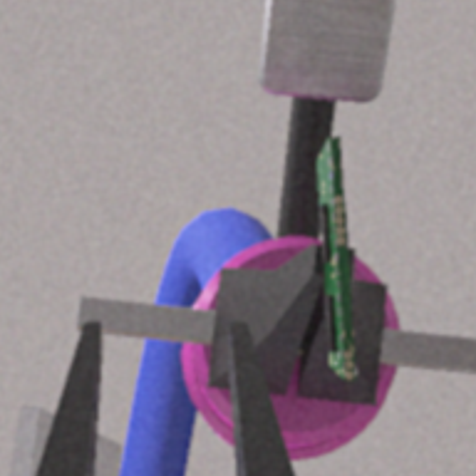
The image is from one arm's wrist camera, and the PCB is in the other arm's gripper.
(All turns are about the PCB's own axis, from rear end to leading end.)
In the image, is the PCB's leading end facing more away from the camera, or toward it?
toward
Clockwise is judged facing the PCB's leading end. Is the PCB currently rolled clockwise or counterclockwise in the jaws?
counterclockwise
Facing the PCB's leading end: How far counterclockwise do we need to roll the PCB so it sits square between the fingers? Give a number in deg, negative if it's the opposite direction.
-10
